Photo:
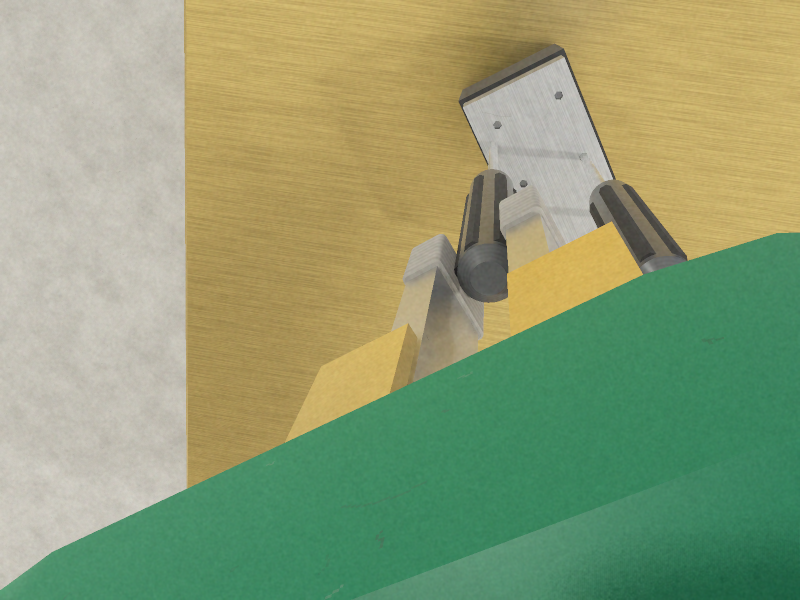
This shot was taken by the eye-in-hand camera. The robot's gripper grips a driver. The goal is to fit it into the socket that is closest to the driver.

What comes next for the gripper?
Twist the driver 4° clockwise, as seen from its back end. Move the driver 1 mm to the right and 8 mm toward the top of the picture. Then guide it straight in.
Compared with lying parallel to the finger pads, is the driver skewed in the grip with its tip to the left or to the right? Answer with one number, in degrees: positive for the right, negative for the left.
1
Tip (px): x=493, y=145
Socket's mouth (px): x=497, y=125
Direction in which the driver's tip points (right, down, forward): [0.13, -0.39, 0.91]
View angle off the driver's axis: 10°
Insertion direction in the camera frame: [0.12, -0.38, 0.92]
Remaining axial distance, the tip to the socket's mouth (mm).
Unclear from nearly end-on: probably 0 to 24 mm. A look from the side would help.
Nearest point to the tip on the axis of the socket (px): x=497, y=125
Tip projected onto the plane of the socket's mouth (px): x=493, y=145
